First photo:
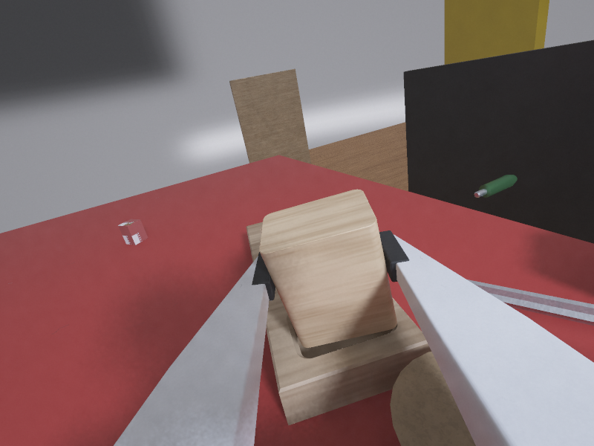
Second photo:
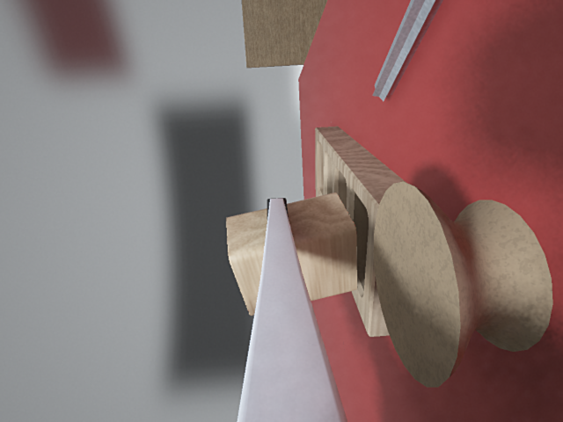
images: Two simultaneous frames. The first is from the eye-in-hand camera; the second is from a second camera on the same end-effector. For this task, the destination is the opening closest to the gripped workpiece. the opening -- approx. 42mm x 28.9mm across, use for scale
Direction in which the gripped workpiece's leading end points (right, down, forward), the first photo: [0.29, 0.82, 0.50]

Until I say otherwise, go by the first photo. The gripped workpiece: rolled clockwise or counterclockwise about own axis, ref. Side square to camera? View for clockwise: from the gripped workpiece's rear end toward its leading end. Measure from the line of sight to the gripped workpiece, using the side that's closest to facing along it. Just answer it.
Clockwise

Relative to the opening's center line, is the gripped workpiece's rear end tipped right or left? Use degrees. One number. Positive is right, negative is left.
-6
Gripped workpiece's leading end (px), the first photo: [344, 313]
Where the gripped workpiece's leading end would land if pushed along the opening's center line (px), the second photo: [358, 240]
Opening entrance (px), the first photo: [338, 320]
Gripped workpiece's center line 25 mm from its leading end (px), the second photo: [294, 254]

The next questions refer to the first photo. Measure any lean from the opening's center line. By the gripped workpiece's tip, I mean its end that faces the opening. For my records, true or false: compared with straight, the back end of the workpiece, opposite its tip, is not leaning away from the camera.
True

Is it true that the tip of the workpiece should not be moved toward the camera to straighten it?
No

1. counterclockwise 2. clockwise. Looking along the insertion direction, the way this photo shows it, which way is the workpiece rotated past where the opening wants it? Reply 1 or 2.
2

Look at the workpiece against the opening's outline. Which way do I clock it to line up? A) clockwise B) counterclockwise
B
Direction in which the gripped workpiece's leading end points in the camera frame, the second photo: [0.97, -0.23, 0.04]
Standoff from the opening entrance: 6 mm
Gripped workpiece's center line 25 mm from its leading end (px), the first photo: [330, 271]

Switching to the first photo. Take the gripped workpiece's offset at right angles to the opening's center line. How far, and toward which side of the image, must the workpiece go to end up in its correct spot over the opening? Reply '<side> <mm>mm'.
left 3mm

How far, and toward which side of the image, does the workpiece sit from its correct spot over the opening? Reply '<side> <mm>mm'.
right 3mm

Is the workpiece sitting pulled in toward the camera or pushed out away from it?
Pulled in toward the camera, 2 mm.
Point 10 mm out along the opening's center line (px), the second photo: [335, 243]
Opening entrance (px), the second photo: [356, 241]
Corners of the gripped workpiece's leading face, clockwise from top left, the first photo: [298, 301], [381, 280], [399, 327], [301, 349]
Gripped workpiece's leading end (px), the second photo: [346, 241]
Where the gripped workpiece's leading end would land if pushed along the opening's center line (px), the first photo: [345, 322]
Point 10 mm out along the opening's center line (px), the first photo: [336, 302]

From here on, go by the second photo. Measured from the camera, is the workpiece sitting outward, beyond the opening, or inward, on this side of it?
Inward
